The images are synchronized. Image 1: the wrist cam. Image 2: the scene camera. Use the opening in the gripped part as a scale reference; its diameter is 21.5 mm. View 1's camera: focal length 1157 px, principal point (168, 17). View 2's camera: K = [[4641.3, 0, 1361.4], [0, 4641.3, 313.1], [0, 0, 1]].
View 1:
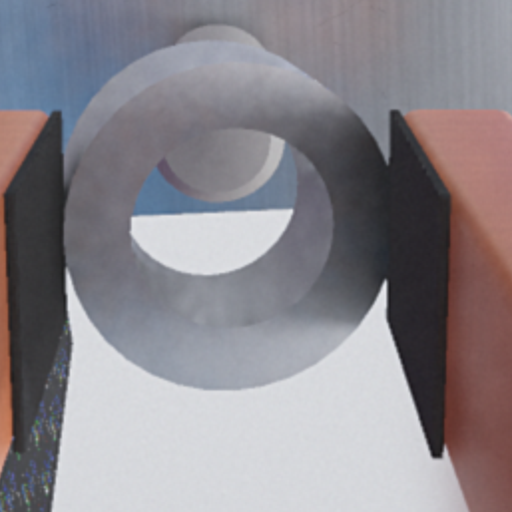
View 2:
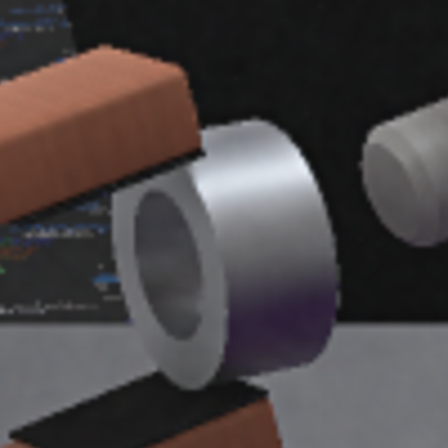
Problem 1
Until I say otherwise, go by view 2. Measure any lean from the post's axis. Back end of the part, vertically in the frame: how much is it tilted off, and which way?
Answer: 9.7°, up
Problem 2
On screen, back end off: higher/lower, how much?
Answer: Higher, 9.7°
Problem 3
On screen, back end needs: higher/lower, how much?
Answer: Lower, 9.7°
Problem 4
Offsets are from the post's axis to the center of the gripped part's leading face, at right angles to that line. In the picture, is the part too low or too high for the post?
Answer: It's too low in the picture.
